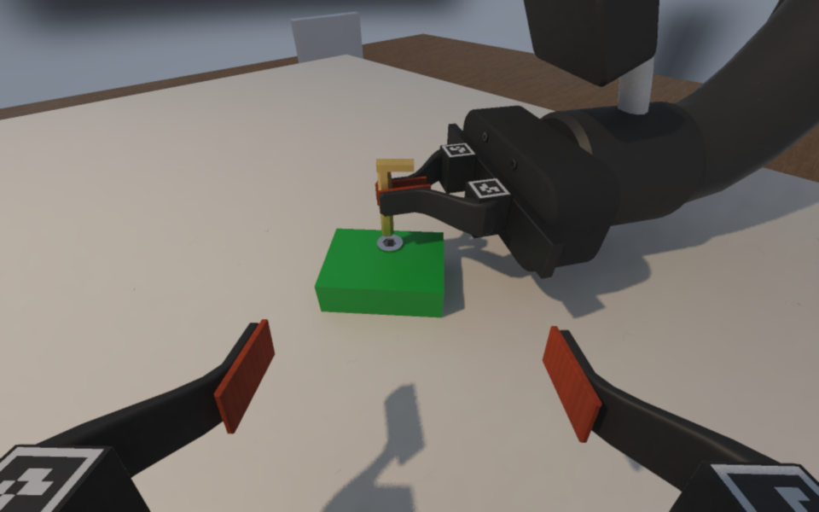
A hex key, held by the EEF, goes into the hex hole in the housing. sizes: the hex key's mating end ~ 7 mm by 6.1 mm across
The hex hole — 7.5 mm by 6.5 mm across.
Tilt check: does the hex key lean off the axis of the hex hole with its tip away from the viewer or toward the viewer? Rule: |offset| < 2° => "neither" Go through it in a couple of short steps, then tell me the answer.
Tip at [387, 233]
30 mm back along its center line: [385, 187]
If it were straight, that would be at [385, 187]
The difference has a component of 0.0 px away from the viewer
At about 1.0 px/mm, that's 0.0 / 1.0 = 0.0 mm
Its rear end leans asin(0.0 / 30) = 0° that way
Final answer: neither
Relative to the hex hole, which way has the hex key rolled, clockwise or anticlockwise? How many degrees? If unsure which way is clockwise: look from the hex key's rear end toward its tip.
Can't tell exactly from this view: probably between 8° clockwise and 24° anticlockwise. A closer look or another angle would help.
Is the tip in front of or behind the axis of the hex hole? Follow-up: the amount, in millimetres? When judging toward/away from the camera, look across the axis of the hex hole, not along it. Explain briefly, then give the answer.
Tip at [387, 233], hex hole at [389, 242]
Gap along the axis ≈ 7.7 mm
Pushed straight in, it lands at [388, 244]
Its miss has a component of 1.9 px toward the viewer
Scale that way ≈ 1.08 px/mm
Offset = 1.9 / 1.08 = 1.8 mm
Final answer: in front, 1.8 mm
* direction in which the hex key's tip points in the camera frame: [0.01, 0.75, 0.66]
